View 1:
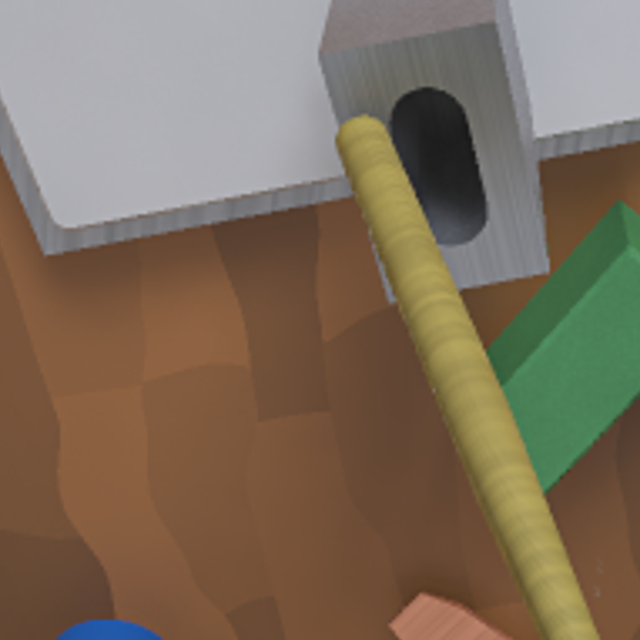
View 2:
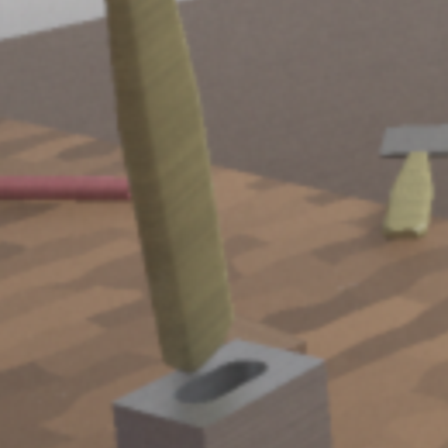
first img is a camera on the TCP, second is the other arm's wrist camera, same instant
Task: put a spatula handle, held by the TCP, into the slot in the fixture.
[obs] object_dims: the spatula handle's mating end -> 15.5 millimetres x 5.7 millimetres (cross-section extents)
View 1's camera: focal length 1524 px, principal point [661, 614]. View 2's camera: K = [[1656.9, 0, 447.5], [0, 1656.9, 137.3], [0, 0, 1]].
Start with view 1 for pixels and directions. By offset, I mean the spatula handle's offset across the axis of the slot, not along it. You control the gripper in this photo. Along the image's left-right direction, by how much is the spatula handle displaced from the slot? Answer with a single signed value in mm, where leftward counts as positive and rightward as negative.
+8.2 mm
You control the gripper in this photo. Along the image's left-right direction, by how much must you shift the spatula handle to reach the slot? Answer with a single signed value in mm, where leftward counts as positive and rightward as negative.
-8.2 mm
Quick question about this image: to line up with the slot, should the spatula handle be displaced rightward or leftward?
It should be displaced rightward.
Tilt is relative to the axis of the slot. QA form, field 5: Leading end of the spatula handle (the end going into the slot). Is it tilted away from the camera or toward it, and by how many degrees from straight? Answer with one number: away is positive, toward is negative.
-12°
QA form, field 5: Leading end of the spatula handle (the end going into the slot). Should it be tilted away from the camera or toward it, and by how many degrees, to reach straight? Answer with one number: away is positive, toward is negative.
12°
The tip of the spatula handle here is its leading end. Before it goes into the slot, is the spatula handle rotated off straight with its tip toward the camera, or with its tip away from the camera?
It's rotated with its tip toward the camera.
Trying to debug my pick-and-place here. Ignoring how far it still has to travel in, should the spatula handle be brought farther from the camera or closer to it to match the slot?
Farther
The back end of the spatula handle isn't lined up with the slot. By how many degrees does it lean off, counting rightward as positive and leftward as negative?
+17°
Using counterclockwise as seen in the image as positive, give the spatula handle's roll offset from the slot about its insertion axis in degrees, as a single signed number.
3
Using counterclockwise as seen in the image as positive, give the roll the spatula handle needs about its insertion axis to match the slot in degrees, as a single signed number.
-3
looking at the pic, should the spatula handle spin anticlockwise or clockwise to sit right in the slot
clockwise
